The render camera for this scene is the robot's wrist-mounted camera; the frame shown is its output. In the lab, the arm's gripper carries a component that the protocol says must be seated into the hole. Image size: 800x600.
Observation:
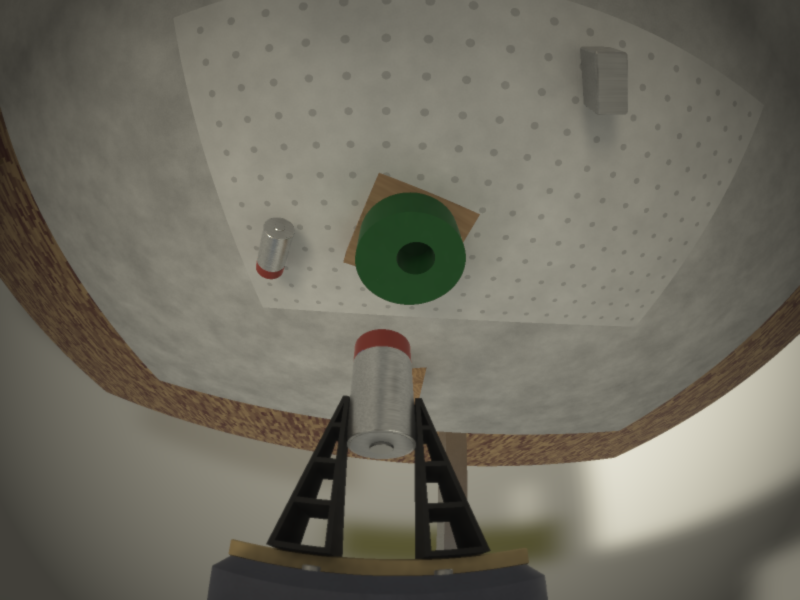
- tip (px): (382, 348)
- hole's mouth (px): (415, 258)
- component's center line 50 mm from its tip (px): (381, 446)
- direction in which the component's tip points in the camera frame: [-0.03, -0.63, 0.78]
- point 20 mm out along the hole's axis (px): (417, 275)
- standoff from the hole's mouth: 87 mm
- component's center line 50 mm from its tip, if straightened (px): (379, 447)
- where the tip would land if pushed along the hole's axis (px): (386, 249)
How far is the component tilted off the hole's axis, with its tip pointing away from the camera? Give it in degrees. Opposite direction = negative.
1
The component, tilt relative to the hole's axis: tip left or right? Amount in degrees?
left, 1°
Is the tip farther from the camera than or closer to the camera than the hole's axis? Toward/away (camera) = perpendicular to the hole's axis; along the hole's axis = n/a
closer
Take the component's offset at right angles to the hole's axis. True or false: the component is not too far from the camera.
True
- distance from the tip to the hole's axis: 21 mm
